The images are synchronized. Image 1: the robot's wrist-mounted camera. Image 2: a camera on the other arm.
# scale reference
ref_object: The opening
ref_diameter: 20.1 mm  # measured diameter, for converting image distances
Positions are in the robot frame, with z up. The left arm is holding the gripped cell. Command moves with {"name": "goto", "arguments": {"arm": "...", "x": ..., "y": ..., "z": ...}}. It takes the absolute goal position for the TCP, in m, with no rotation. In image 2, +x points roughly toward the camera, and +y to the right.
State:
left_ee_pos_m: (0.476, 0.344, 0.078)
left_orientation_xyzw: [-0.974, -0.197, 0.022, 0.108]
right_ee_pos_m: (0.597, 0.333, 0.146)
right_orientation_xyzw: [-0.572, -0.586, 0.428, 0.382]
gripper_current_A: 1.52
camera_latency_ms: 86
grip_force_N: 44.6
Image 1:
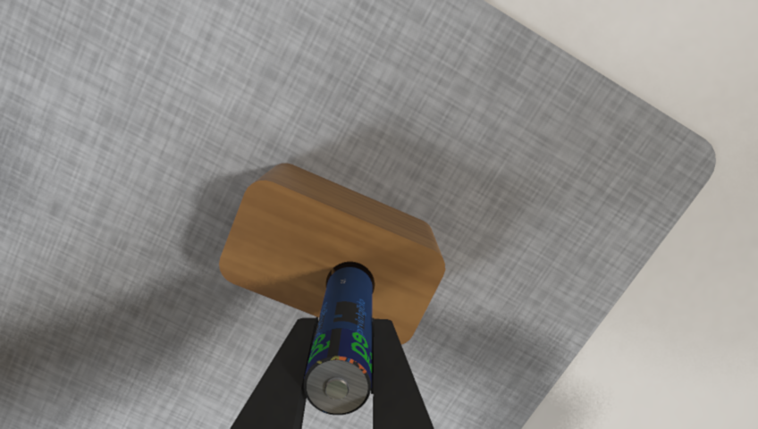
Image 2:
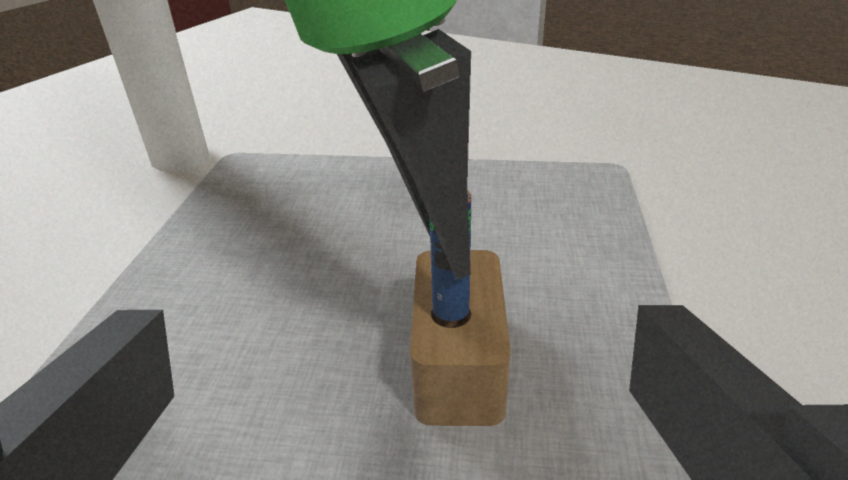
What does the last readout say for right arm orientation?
[-0.572, -0.586, 0.428, 0.382]
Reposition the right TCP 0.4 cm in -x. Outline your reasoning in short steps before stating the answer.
Now at (0.597, 0.333, 0.146)
Move by (-0.004, 0.000, 0.000)
x: 0.597 - 0.004 = 0.593
y: 0.333 + 0.000 = 0.333
z: 0.146 + 0.000 = 0.146
Answer: {"name": "goto", "arguments": {"arm": "right", "x": 0.593, "y": 0.333, "z": 0.146}}
